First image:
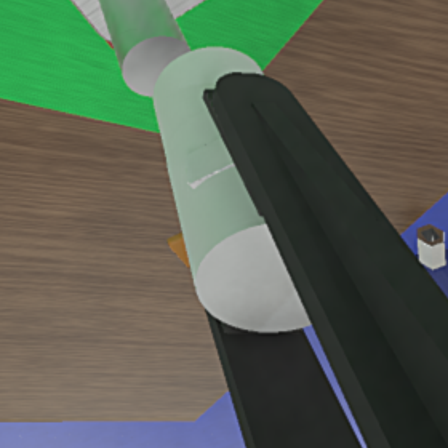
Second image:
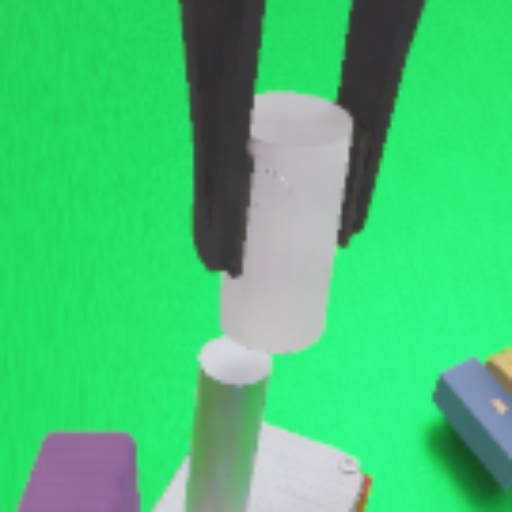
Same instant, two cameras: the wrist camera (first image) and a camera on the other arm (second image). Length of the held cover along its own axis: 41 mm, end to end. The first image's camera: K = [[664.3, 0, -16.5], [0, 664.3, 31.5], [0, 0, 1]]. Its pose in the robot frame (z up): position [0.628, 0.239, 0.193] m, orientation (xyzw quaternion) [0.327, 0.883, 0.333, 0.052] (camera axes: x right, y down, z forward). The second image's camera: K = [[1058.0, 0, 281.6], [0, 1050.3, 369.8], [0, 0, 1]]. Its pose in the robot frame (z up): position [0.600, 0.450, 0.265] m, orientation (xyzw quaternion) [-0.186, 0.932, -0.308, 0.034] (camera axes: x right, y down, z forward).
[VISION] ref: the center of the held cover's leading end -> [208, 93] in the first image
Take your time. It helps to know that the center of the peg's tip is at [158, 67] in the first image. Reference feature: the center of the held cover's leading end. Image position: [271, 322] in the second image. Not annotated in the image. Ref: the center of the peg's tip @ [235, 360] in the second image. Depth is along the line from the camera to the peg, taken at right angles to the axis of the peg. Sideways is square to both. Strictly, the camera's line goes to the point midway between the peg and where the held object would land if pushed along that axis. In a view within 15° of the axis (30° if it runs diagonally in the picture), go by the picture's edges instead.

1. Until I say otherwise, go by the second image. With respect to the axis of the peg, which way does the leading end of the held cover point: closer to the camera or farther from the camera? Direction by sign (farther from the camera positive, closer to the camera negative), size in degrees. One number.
-4

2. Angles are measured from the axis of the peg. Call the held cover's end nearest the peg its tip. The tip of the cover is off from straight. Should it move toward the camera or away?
away

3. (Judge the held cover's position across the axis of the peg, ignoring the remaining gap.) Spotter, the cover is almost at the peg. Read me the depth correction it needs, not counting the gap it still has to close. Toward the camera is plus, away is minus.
-2.9 mm

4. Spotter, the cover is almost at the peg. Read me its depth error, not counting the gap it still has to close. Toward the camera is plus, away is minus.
+2.9 mm

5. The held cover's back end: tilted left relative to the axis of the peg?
yes

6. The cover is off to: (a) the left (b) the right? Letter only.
b

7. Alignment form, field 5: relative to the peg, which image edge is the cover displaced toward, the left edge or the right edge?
Right edge
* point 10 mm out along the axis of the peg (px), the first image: [170, 96]
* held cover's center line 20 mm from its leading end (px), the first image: [235, 167]
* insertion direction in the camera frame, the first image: [0.01, -0.49, 0.87]
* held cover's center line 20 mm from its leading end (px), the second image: [280, 230]
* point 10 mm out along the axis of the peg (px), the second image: [241, 321]
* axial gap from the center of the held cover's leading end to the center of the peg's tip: 13.2 mm
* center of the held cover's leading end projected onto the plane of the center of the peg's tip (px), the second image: [263, 374]
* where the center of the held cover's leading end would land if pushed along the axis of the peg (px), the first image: [189, 54]

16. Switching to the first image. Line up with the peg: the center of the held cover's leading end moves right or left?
left

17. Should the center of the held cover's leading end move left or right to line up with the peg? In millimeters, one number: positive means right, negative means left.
-6.4
